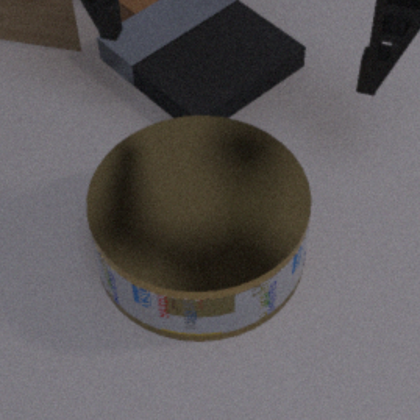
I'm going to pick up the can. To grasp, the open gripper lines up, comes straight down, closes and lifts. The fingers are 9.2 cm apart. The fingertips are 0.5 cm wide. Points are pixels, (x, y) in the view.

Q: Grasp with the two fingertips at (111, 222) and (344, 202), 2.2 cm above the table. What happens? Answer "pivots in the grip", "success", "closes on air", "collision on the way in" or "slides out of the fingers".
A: collision on the way in
